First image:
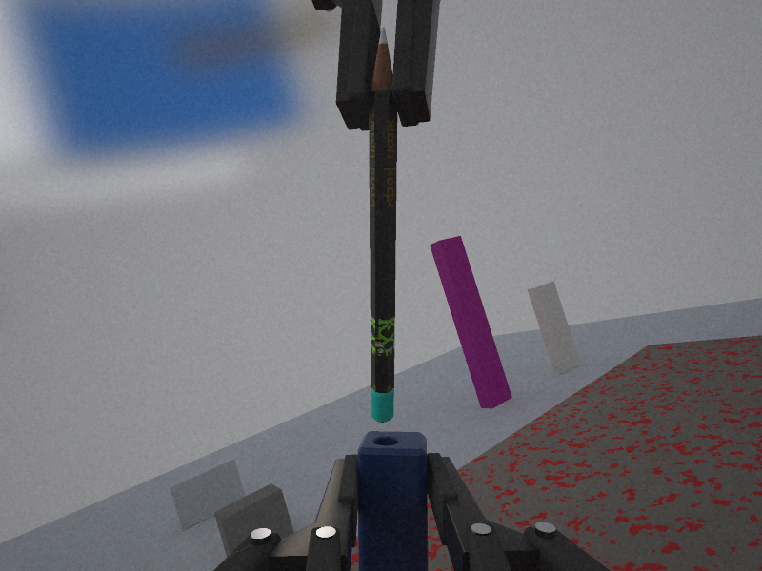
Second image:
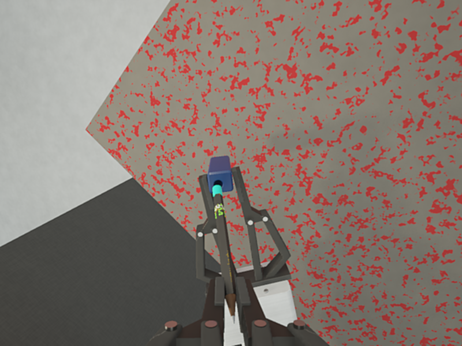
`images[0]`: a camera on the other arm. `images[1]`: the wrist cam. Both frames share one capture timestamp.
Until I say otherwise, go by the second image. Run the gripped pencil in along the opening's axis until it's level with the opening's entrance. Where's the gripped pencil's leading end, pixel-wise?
[217, 185]

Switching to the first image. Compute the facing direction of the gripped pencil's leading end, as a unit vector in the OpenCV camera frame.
[0.00, 0.95, 0.32]

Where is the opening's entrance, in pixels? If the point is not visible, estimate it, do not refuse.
[386, 440]

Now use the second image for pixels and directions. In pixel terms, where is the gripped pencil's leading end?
[217, 188]

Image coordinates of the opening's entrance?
[218, 184]

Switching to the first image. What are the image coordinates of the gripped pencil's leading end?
[382, 417]

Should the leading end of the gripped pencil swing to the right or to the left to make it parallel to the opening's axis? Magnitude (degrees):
1° right

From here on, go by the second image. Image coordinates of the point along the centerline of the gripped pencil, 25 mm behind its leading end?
[219, 207]

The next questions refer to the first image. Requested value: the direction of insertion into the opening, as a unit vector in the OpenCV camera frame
[0.01, 1.00, -0.02]

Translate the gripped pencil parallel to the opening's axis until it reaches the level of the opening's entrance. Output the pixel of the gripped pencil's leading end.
[382, 441]

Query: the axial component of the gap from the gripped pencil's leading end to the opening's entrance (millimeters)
8.2

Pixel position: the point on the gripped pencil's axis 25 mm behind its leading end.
[382, 351]

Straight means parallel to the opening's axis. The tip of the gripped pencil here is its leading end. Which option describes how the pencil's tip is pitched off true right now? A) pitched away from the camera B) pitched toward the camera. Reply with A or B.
A

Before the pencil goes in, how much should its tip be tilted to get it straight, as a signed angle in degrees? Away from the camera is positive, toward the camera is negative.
-20°
